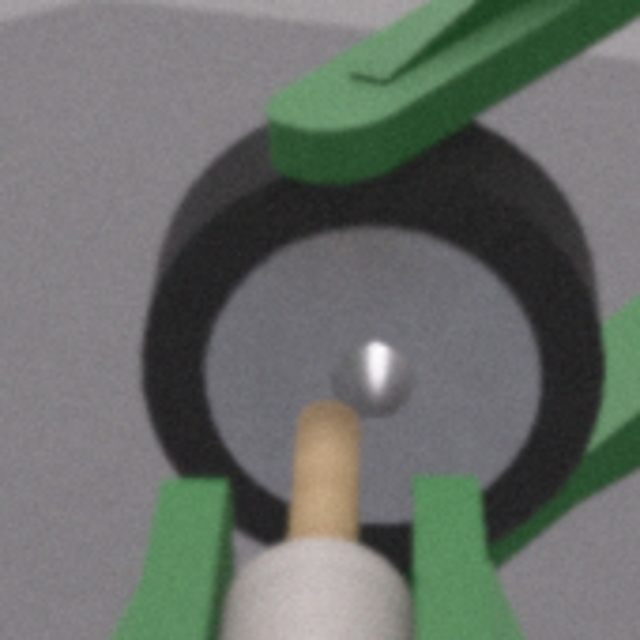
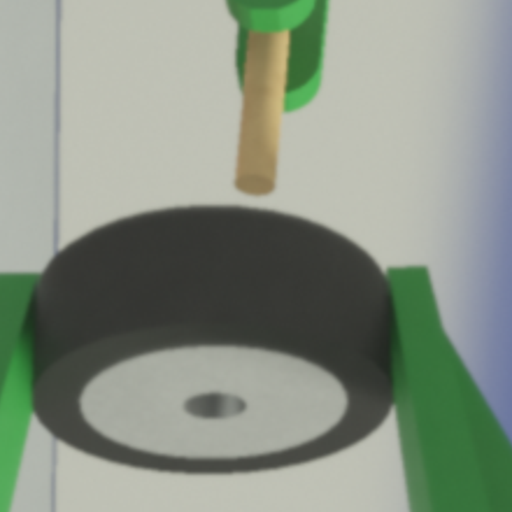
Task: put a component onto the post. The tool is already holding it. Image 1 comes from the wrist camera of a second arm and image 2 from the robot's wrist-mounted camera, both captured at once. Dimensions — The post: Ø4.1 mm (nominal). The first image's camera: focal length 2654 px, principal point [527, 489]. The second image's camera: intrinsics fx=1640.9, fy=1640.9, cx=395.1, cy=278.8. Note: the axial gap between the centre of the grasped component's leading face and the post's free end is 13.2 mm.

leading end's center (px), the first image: [373, 382]
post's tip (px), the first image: [328, 429]
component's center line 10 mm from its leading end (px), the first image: [376, 315]
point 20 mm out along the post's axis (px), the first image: [334, 312]
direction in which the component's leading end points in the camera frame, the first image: [0.03, 0.51, -0.86]
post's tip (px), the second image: [254, 185]
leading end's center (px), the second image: [214, 290]
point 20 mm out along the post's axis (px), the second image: [237, 370]
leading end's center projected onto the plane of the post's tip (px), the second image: [227, 169]
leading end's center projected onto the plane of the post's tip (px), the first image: [372, 463]
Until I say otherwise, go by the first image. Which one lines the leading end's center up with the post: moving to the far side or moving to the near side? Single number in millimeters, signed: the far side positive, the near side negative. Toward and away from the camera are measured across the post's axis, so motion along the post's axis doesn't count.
-2
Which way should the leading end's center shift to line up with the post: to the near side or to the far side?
near side
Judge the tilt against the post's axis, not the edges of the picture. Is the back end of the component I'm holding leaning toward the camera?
Yes.
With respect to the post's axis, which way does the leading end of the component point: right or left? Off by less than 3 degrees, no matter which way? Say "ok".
ok
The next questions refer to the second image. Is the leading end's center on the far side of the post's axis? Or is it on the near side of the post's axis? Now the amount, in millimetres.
2 mm to the near side
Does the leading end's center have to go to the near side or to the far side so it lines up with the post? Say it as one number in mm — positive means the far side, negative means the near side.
2
